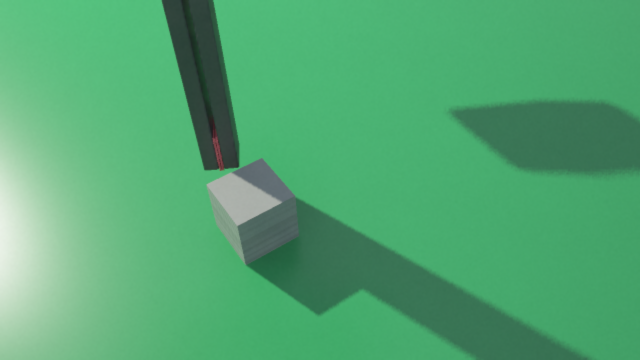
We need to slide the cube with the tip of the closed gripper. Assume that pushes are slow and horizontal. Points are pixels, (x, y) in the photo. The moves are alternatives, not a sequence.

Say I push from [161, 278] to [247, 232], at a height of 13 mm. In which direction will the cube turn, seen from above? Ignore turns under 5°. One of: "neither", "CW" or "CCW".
CCW

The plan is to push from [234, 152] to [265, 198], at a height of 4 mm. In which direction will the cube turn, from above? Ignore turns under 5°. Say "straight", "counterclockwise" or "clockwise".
clockwise

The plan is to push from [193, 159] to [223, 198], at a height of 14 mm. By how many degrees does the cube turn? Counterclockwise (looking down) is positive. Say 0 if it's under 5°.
25
